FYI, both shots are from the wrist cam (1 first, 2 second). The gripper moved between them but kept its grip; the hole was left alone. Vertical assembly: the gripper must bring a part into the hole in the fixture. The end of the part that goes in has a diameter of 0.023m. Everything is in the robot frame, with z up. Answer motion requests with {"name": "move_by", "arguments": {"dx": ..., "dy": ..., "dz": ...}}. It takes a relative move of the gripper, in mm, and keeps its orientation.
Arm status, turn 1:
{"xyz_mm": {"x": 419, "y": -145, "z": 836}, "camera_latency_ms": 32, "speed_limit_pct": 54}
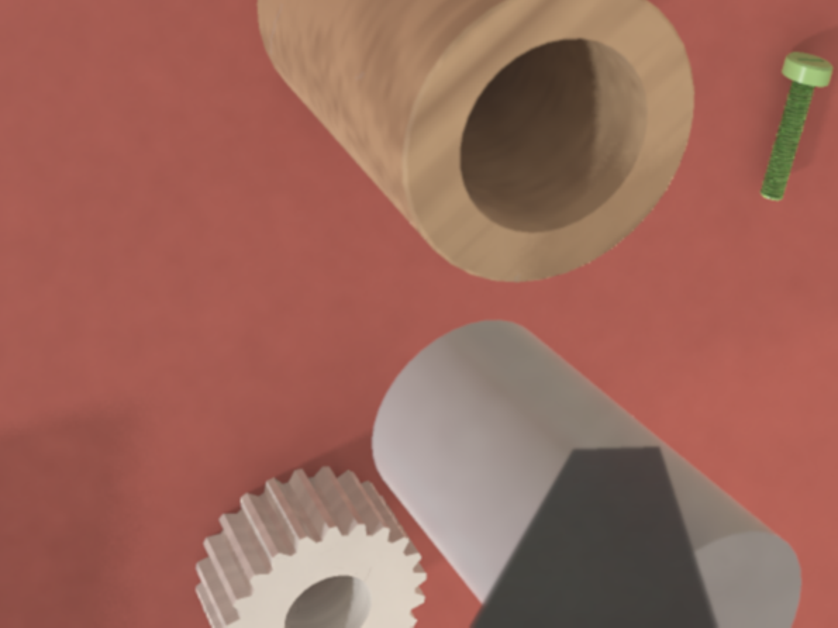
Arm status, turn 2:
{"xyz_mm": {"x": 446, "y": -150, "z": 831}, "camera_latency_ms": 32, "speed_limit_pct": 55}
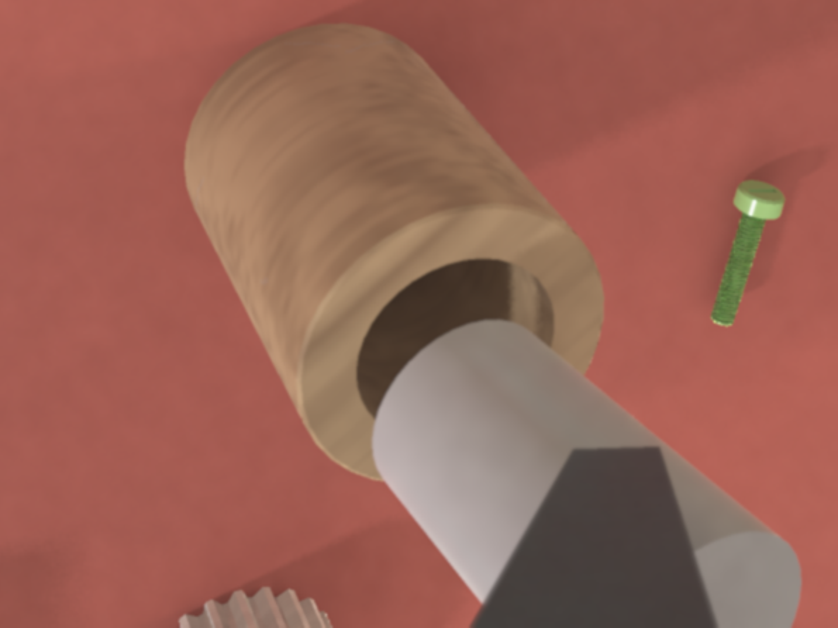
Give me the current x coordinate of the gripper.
446
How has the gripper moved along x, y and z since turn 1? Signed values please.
{"x": 27, "y": -5, "z": -5}
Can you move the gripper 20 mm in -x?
{"name": "move_by", "arguments": {"dx": -20, "dy": 0, "dz": 0}}
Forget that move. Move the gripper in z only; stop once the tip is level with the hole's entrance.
{"name": "move_by", "arguments": {"dx": 0, "dy": 0, "dz": -7}}
